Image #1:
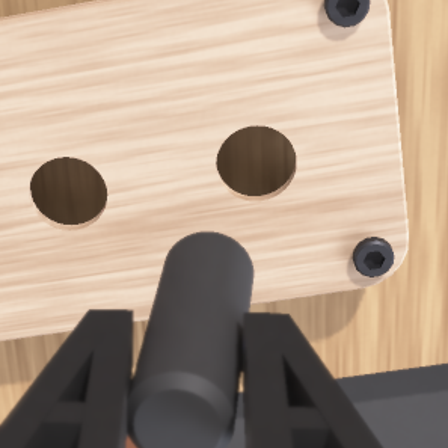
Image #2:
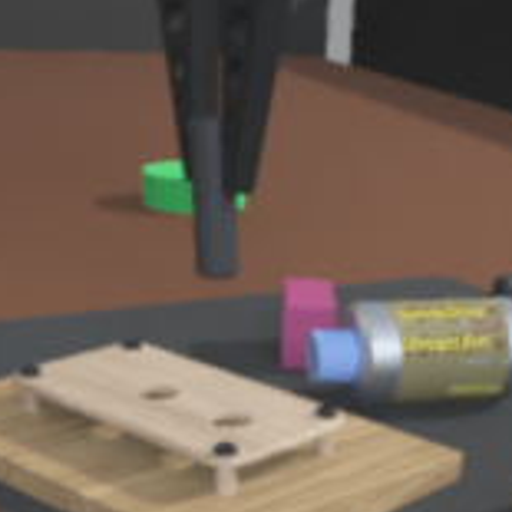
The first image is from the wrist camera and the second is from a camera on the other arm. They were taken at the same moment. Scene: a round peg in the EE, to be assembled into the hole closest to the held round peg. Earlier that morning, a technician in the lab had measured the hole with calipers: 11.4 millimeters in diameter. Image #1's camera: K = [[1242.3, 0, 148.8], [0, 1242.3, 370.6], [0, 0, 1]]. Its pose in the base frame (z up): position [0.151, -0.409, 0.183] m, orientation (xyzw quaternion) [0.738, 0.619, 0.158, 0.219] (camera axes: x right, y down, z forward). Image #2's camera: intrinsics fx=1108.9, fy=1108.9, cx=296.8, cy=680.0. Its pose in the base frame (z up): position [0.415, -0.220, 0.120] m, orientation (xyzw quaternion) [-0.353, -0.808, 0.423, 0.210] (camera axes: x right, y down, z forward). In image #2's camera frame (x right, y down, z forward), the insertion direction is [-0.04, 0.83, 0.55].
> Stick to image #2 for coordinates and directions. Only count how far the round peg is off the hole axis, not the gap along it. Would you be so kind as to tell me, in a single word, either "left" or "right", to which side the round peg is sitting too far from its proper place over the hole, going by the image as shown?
left
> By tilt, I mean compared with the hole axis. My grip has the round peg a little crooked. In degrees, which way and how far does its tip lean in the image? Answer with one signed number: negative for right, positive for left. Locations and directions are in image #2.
-2.1°
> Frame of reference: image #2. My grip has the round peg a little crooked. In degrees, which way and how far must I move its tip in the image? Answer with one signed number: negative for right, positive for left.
2.1°
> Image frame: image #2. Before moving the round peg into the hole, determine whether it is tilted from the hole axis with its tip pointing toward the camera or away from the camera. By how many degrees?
toward, 4.9 deg
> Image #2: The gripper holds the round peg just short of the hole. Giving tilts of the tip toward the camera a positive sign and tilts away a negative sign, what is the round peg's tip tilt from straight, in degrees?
+4.9°
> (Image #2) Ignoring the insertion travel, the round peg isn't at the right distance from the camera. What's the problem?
It's too far from the camera.
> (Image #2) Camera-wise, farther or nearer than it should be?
Farther
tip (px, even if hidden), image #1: (209, 268)
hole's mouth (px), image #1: (256, 164)
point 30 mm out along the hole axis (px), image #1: (265, 257)
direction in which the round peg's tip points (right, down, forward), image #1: [0.13, -0.50, 0.86]
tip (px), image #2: (217, 276)
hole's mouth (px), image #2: (230, 419)
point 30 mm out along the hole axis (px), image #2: (231, 300)
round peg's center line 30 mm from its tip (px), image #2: (212, 140)
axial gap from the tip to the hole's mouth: 34.1 mm
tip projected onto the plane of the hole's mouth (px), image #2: (217, 410)
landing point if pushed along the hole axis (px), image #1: (208, 160)
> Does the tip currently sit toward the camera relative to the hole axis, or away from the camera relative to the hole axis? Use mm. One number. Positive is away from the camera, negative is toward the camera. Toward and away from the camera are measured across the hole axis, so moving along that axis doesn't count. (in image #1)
-1.0
